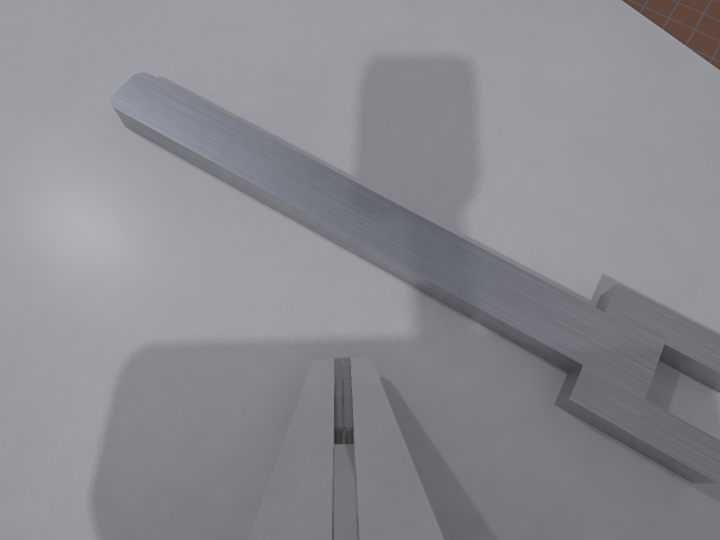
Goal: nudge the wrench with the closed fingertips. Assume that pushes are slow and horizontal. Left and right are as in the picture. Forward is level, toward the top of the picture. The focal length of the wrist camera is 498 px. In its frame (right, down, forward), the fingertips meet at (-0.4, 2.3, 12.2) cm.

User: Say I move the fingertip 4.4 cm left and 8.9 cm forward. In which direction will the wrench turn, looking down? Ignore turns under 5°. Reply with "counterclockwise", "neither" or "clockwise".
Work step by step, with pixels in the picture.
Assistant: The push goes from (342, 364) to (204, 79).
In the picture, it goes mostly up.
The center of mass is at (418, 252).
The push's line passes left of the center of mass.
Pushing up, left of the center of mass, turns it clockwise.
Answer: clockwise
